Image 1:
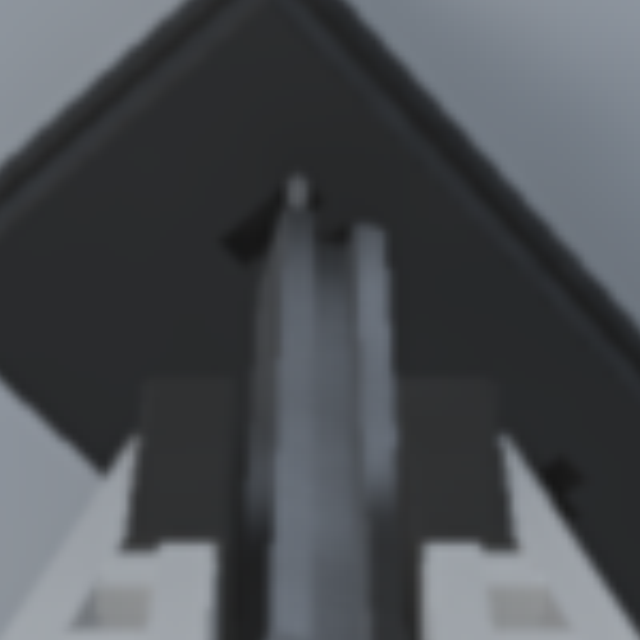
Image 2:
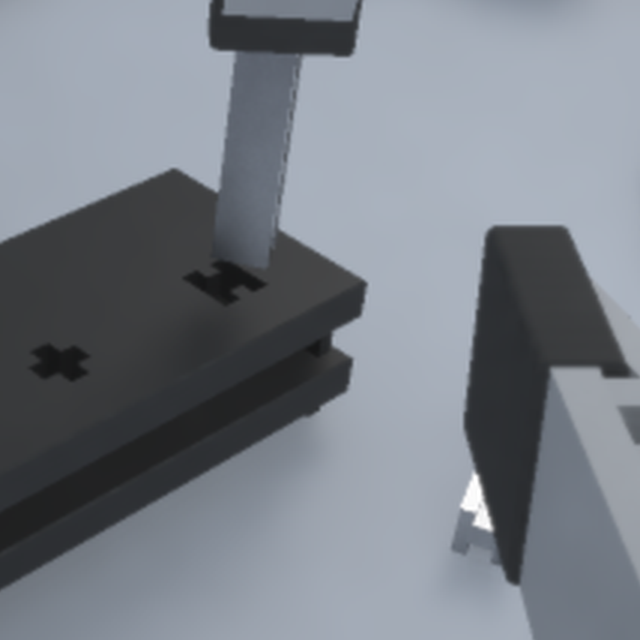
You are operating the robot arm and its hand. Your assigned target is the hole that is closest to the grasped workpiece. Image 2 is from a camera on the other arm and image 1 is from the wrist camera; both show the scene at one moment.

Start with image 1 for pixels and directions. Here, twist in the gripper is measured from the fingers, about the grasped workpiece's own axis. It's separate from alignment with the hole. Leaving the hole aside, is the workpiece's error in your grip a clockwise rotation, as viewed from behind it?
Yes

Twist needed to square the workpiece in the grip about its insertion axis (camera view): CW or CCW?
CCW

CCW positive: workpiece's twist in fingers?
-16°

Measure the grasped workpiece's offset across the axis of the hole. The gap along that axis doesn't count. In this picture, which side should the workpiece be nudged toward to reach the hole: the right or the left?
It should be nudged toward the left.

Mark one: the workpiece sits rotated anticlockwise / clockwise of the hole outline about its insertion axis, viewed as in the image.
anticlockwise

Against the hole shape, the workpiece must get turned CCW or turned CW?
CW

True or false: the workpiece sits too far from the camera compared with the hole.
False

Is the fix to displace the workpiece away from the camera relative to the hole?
Yes

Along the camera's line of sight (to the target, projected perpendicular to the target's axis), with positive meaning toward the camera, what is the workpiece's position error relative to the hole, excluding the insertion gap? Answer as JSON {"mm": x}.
{"mm": 2.1}
